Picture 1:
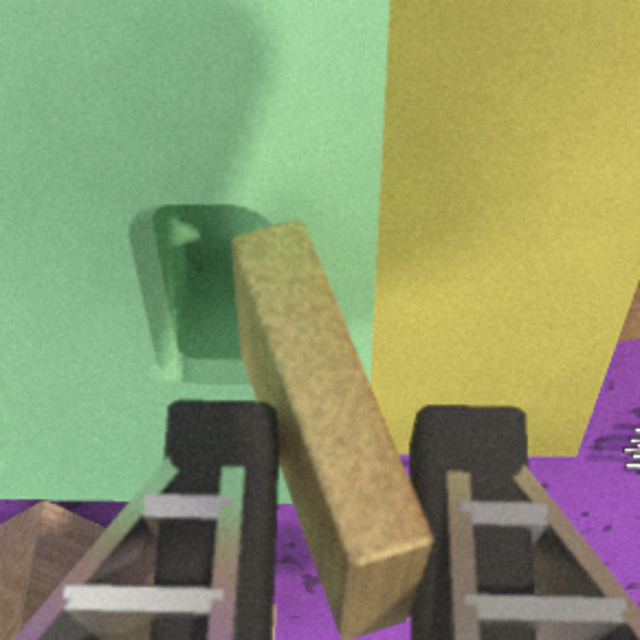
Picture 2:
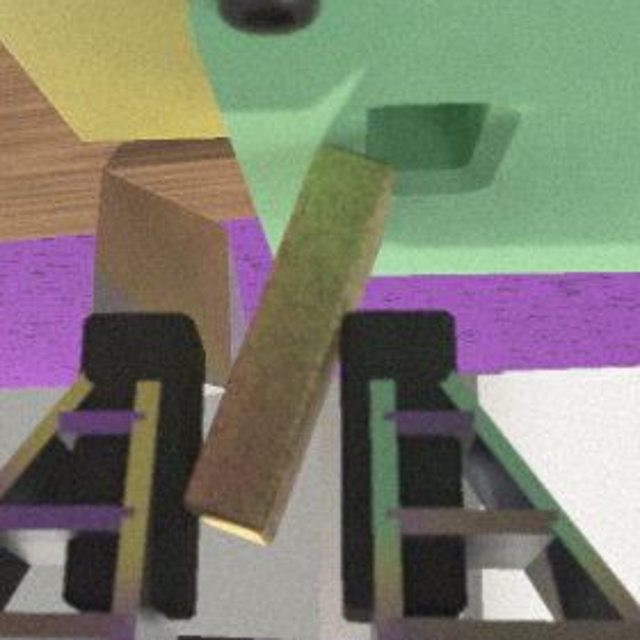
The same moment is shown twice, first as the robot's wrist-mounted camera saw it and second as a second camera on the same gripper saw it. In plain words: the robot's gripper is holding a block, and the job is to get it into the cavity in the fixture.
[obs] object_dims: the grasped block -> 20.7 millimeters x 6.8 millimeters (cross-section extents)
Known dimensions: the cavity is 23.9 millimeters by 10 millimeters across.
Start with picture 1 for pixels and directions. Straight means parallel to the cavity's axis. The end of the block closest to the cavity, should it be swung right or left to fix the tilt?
It should be swung right.
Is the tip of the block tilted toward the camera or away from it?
toward
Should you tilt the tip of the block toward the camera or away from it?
away
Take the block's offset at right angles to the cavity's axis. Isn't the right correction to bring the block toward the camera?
No
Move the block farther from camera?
Yes
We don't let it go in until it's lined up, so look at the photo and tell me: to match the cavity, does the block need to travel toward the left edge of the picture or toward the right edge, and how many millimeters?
Toward the left edge, 5.5 mm
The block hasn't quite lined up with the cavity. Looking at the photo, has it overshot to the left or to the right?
It has overshot to the right.
